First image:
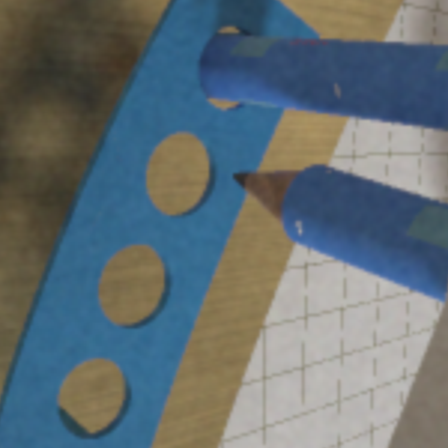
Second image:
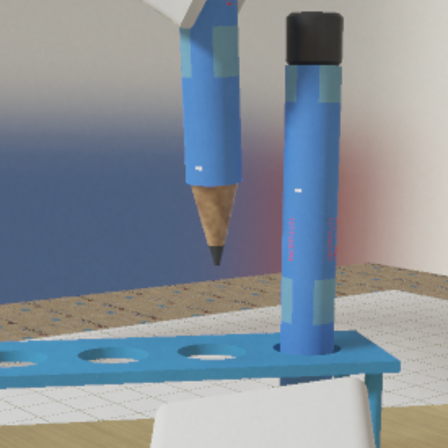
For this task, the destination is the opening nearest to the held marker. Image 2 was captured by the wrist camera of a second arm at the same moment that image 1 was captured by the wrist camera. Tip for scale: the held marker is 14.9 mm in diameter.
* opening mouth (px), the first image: x=182, y=174
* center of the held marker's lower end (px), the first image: x=235, y=176
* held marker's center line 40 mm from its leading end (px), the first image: x=384, y=230
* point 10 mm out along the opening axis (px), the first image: x=206, y=181
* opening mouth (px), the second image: x=211, y=351
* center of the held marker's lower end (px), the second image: x=217, y=265
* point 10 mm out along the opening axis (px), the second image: x=211, y=315
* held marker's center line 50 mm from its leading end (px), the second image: x=210, y=73
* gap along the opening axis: 23.2 mm
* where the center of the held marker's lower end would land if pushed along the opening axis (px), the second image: x=216, y=348
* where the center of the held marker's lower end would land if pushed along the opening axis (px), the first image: x=175, y=161

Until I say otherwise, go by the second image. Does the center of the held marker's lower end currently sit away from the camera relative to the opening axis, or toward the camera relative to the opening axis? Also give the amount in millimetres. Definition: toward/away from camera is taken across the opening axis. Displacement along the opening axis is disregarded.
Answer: away, 3.4 mm

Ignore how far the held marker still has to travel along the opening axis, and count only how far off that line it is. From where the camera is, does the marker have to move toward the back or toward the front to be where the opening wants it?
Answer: front

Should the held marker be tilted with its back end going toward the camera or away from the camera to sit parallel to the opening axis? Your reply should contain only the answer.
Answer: away

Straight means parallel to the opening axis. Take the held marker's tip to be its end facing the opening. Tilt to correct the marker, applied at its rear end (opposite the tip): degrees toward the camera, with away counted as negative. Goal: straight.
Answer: -5°

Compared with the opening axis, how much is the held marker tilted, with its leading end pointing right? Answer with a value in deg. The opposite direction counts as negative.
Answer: +2

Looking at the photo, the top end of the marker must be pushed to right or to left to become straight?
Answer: right

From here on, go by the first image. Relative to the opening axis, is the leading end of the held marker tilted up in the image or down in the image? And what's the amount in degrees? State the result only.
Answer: up, 4°

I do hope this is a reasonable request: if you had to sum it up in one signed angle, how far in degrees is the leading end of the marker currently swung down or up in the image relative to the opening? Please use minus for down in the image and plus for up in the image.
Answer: +4°
